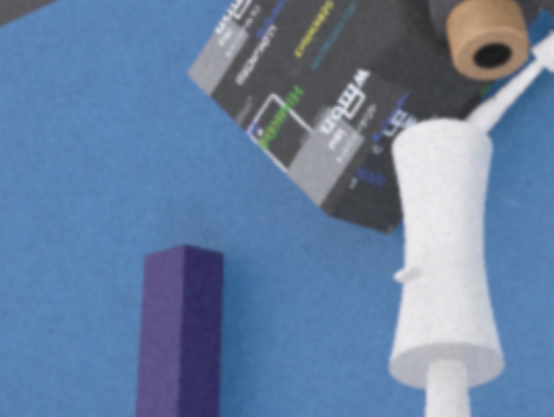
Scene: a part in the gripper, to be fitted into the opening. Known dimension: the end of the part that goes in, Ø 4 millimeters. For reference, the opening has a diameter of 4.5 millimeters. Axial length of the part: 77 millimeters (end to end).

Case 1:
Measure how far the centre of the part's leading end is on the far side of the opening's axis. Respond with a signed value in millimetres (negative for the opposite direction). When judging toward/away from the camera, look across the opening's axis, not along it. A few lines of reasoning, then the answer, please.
Tip at (441, 119), opening at (492, 56)
Gap along the axis ≈ 1.2 mm
Pushed straight in, it lands at (440, 111)
Its miss has a component of 43.4 px away from the camera
Scale that way ≈ 5.31 px/mm
Offset = 43.4 / 5.31 = 8.2 mm
Final answer: 8.2
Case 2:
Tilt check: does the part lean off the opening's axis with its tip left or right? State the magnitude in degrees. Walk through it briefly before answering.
Tip at (441, 119)
30 mm back along its center line: (446, 348)
If it were straight, that would be at (483, 343)
The difference has a component of 37.3 px left
At about 9.61 px/mm, that's 37.3 / 9.61 = 3.9 mm
Its back end leans asin(3.9 / 30) = 7° that way, so its tip points right
Final answer: 7 deg right
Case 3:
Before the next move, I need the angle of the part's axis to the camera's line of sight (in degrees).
53
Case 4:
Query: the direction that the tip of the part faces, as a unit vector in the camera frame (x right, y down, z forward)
[-0.06, -0.79, 0.61]
